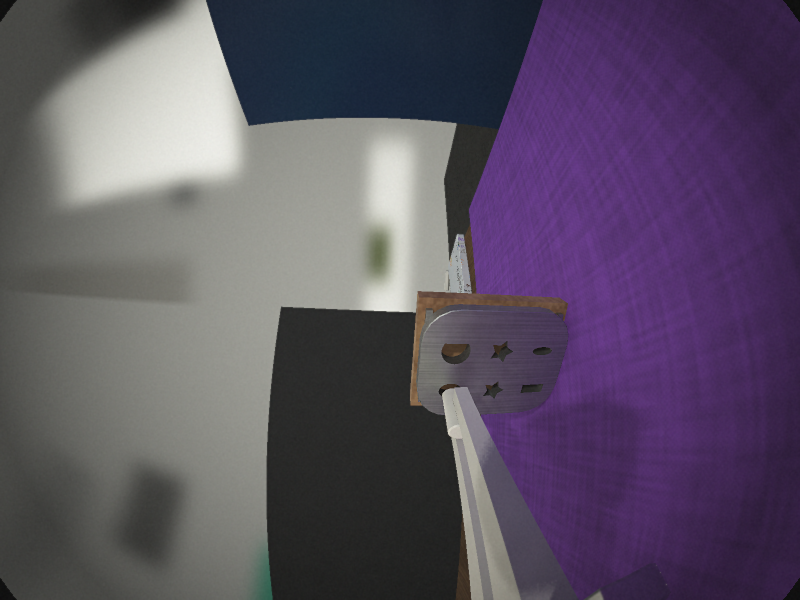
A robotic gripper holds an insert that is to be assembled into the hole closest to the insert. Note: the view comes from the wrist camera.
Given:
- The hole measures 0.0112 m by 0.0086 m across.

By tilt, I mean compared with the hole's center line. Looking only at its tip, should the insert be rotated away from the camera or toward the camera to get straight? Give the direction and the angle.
Toward the camera, 8°
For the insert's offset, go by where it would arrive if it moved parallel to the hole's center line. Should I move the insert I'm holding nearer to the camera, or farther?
I should move it nearer.
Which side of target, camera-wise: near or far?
Far.
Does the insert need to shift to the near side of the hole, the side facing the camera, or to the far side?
near
